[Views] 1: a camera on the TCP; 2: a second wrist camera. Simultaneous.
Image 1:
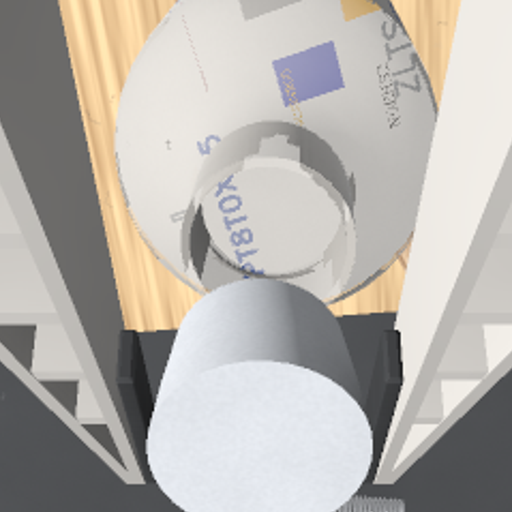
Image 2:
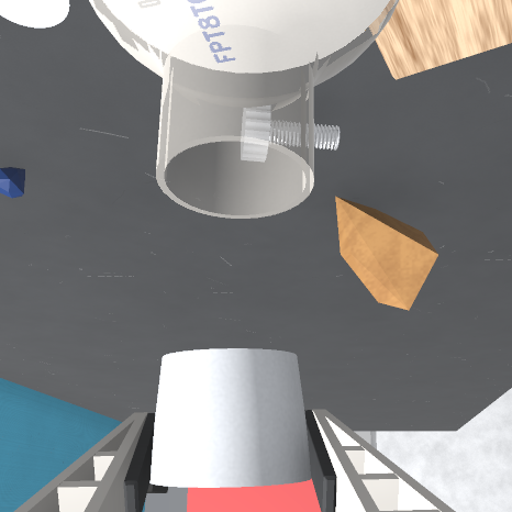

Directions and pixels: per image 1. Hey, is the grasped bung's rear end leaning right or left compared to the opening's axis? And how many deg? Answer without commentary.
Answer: 3 deg right
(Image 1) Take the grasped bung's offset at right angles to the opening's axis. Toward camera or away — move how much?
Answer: 3 mm toward the camera.
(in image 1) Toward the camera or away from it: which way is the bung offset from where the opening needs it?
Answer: Away
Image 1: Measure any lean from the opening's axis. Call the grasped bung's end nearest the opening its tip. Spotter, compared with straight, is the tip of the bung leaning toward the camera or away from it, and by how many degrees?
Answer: Toward the camera, 7°
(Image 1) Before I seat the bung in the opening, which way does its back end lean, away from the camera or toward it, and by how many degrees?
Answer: Away from the camera, by 7 degrees.
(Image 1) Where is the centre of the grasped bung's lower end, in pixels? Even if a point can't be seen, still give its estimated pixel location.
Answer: (259, 354)
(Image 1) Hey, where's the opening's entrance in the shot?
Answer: (268, 247)
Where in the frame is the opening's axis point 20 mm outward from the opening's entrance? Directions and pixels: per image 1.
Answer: (263, 292)
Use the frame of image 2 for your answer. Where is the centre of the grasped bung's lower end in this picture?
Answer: (230, 357)
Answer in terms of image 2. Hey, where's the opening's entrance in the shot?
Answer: (235, 182)
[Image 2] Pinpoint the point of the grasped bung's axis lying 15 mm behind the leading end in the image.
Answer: (230, 435)
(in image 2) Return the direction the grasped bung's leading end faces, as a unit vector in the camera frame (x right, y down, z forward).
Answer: [-0.02, -0.99, 0.14]
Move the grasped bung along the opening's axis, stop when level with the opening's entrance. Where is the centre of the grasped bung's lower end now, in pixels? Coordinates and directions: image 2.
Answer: (235, 189)
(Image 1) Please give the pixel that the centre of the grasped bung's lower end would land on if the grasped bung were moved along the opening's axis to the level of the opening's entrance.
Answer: (268, 262)
